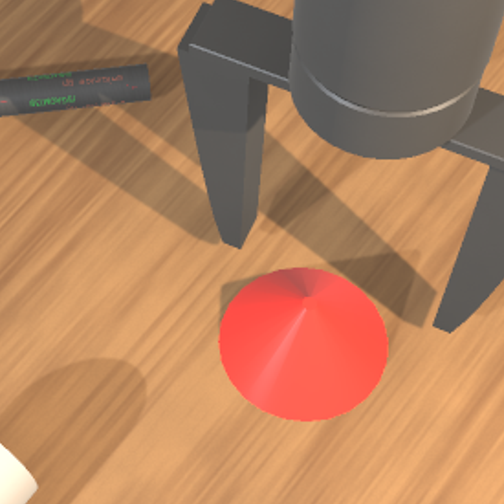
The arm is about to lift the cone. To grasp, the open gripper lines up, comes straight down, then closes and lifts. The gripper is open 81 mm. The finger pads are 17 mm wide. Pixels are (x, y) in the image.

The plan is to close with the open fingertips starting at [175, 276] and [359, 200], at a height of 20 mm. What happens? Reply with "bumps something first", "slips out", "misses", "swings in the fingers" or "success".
misses
